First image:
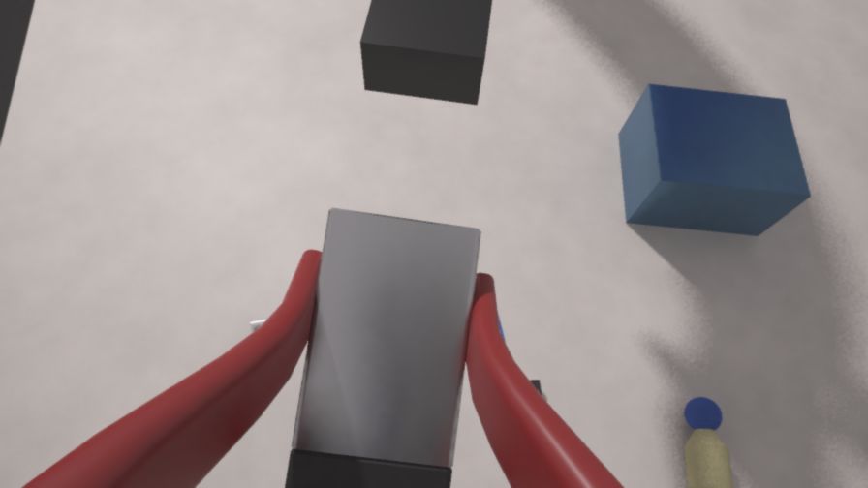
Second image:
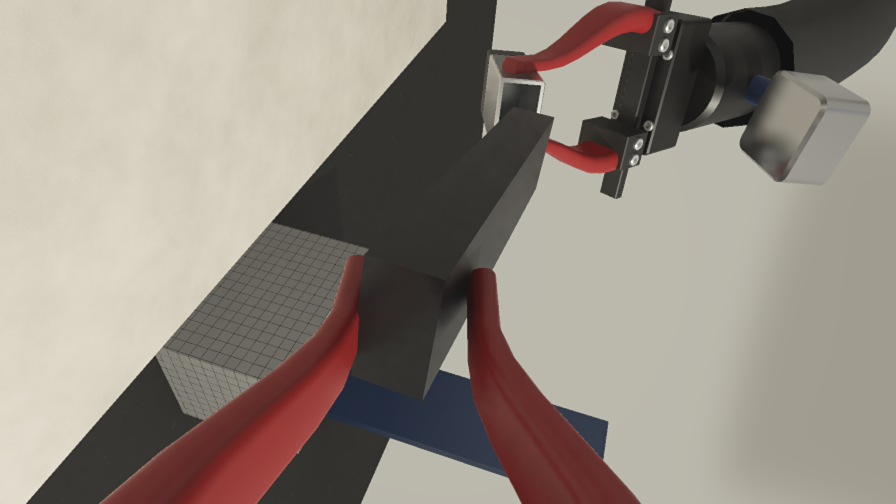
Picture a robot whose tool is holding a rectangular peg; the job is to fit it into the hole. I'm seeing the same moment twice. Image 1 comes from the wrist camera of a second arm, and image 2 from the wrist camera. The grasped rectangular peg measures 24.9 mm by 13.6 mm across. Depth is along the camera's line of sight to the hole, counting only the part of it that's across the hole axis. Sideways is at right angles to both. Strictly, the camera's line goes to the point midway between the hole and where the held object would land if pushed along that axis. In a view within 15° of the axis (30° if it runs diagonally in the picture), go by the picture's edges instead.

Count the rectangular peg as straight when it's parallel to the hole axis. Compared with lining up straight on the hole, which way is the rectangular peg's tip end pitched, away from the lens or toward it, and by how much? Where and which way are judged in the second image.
Away from the lens, 12.0°
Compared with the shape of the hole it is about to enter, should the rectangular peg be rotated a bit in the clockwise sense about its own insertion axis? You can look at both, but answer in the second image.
No
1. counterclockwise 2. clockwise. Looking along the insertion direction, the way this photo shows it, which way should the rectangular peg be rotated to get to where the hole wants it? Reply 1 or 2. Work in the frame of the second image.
1
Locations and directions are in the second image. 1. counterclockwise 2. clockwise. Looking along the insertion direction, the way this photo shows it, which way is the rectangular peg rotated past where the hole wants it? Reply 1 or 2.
2
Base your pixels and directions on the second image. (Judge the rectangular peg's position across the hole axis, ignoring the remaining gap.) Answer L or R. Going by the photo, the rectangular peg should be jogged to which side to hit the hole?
R
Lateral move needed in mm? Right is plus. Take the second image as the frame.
1.8 mm
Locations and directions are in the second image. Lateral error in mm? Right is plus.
-1.8 mm
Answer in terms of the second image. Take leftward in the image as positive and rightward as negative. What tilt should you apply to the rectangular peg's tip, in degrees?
15.7°
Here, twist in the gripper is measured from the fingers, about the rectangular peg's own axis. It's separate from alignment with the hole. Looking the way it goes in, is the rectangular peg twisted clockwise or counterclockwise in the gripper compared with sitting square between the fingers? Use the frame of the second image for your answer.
It's twisted clockwise in the gripper.
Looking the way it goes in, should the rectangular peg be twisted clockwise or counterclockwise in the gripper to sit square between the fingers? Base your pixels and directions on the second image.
It should be twisted counterclockwise in the gripper.
